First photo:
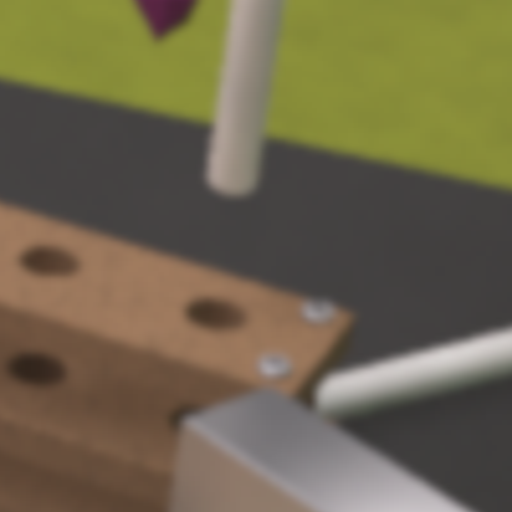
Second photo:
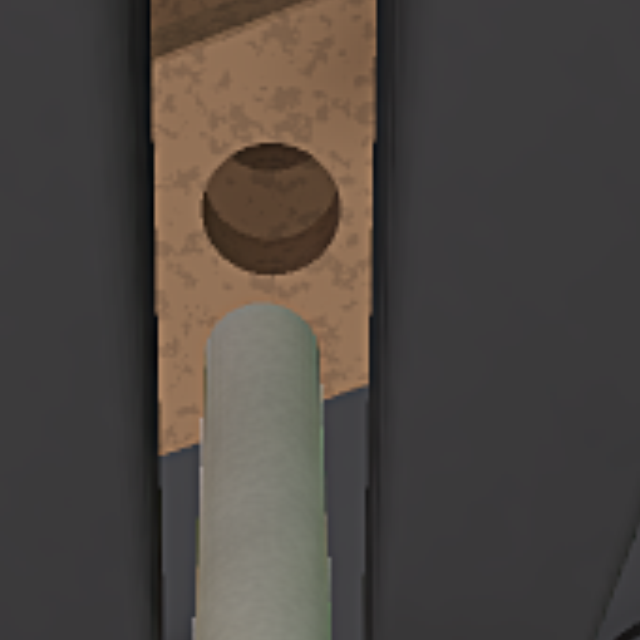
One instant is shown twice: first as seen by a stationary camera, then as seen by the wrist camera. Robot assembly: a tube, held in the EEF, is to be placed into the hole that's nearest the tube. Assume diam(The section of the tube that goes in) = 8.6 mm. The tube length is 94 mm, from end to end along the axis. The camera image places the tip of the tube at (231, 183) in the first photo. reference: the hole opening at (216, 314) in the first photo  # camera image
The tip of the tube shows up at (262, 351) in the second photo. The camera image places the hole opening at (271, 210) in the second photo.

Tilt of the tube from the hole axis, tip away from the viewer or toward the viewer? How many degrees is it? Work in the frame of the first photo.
0.0°
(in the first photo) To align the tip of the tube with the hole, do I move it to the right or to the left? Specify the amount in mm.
0.7 mm right
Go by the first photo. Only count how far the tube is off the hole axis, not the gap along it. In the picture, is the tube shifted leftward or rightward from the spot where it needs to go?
It's shifted leftward.
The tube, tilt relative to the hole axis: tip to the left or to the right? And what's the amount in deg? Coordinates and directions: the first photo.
0.1° left
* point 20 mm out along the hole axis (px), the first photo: (230, 216)
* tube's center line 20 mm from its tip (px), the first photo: (246, 82)
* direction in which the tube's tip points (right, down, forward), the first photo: [-0.11, 0.90, 0.41]
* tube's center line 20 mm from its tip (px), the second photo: (262, 478)
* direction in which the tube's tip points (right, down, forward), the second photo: [0.00, -0.61, 0.79]
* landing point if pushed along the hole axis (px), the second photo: (262, 211)
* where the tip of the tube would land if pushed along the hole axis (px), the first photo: (212, 312)
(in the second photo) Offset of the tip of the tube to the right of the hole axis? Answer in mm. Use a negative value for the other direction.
-0.7
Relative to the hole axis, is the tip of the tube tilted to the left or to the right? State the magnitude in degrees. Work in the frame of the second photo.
0.1° left
